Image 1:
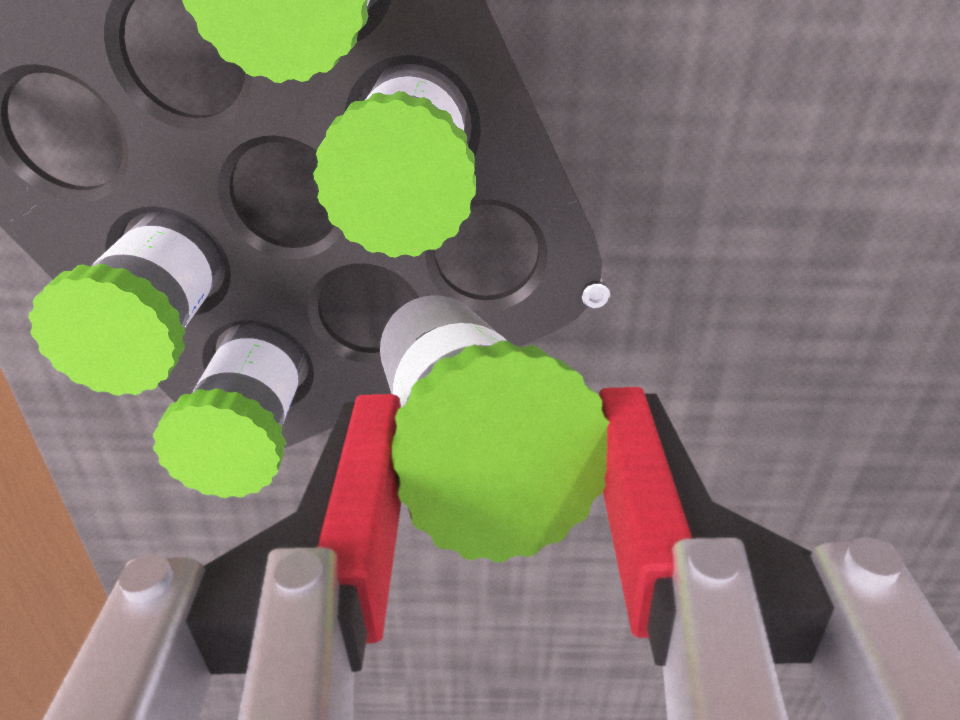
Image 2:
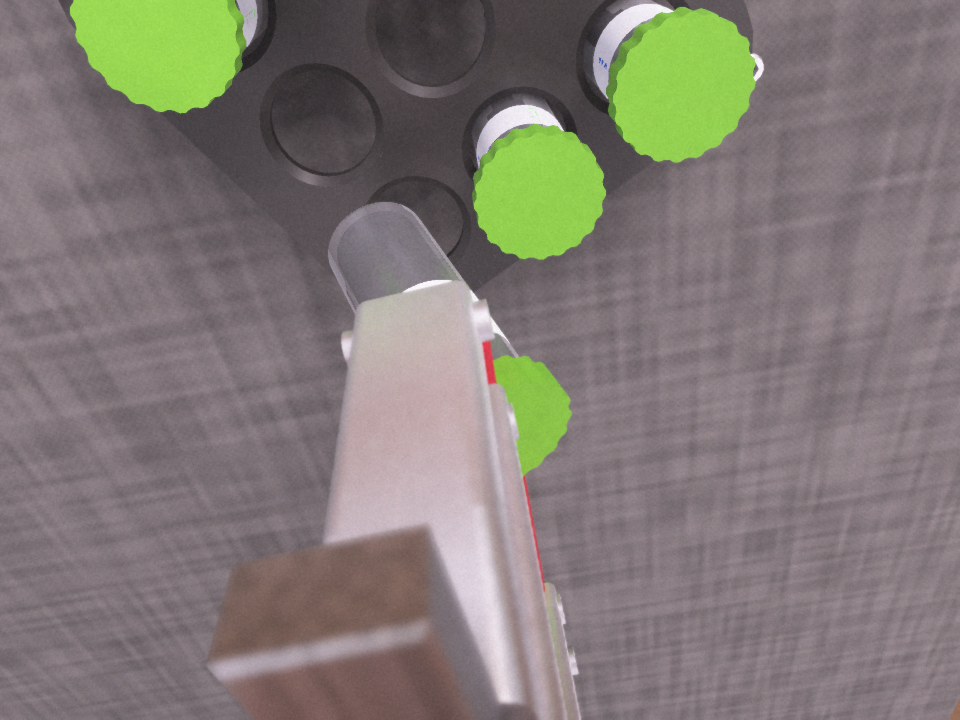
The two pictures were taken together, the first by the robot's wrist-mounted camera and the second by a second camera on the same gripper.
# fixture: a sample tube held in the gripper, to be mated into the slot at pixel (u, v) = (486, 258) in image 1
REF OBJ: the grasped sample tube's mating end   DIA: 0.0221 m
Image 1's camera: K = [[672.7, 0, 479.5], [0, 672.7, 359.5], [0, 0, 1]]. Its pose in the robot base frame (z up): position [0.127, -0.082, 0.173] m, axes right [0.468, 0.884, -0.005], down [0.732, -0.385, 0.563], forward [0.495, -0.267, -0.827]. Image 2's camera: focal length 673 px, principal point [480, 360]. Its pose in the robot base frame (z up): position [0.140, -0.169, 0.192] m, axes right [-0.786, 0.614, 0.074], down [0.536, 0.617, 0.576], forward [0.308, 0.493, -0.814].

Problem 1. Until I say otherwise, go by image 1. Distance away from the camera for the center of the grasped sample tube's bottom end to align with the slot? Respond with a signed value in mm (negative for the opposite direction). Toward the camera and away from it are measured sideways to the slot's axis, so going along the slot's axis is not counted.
-7

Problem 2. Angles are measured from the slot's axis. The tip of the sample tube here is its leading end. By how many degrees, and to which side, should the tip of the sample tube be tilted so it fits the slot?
12° to the right

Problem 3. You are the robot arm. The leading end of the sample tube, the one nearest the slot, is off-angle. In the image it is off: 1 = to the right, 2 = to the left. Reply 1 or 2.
2

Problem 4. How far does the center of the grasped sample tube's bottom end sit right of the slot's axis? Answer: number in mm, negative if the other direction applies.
-11

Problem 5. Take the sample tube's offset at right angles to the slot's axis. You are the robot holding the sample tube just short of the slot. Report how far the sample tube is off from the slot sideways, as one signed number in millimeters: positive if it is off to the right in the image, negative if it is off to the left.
-11 mm

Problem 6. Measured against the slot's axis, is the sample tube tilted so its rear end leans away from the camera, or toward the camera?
toward

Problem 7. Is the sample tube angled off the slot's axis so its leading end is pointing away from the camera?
yes
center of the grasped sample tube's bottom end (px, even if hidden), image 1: [433, 347]
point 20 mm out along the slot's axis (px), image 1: [486, 299]
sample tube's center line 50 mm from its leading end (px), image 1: [488, 431]
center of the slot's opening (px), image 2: [416, 229]
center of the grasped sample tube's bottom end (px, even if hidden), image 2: [376, 244]
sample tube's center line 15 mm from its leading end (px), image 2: [400, 283]
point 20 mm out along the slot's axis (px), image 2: [416, 264]
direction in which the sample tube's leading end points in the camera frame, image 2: [-0.43, -0.64, 0.63]
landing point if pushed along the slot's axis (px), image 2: [382, 194]
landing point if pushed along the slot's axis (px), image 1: [440, 282]
